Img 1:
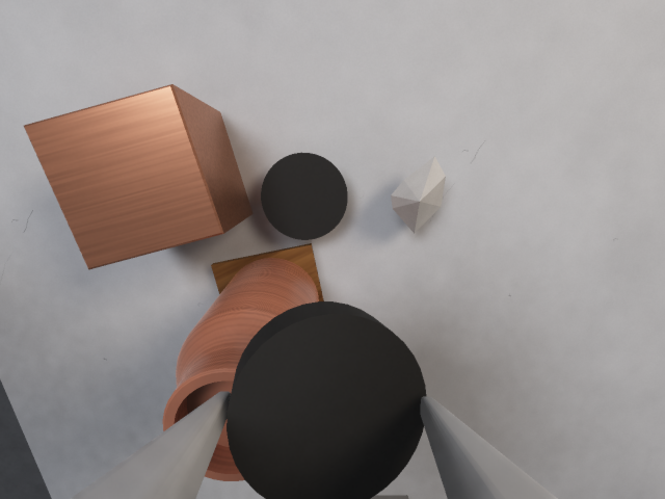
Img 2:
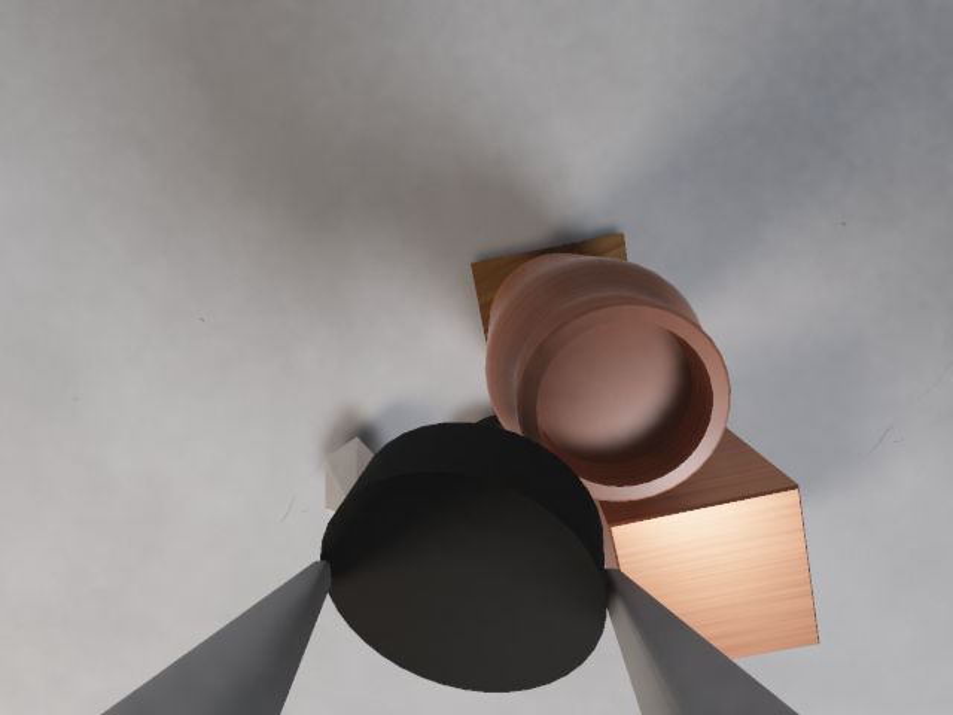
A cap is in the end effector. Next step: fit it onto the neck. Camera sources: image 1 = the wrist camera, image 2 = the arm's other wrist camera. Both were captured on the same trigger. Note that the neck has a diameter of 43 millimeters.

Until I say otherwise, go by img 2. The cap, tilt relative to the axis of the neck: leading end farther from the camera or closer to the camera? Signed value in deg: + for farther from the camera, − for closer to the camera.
-8
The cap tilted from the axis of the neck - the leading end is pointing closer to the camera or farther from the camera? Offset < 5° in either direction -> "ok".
closer
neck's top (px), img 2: [623, 407]
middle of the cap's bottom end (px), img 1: [322, 386]
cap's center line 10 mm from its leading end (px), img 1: [328, 404]
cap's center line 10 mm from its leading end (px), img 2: [462, 570]
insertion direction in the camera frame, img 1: [-0.04, -0.23, 0.97]
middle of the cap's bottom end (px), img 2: [474, 530]
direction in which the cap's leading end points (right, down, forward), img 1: [-0.20, -0.05, 0.98]
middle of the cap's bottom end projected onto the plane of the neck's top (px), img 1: [321, 366]
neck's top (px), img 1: [229, 429]
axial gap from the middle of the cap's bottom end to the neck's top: 10.4 mm
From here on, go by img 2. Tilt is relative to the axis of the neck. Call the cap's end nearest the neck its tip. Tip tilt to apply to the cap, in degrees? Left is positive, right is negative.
+11°
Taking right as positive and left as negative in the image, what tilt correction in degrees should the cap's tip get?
-11°
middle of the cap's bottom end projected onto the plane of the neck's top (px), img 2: [476, 502]
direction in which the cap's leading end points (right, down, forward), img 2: [0.20, -0.39, 0.90]
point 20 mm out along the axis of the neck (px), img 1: [210, 485]
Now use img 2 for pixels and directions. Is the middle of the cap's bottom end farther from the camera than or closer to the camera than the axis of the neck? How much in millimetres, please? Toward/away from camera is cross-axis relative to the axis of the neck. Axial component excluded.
farther, 13.9 mm
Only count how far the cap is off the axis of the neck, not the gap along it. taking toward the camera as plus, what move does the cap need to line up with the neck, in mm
+13.9 mm
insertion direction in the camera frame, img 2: [0.04, -0.22, 0.97]
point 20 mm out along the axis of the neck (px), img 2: [655, 446]
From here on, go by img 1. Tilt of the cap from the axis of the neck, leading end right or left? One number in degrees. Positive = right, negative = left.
-7
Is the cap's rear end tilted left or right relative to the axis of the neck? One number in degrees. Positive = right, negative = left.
7
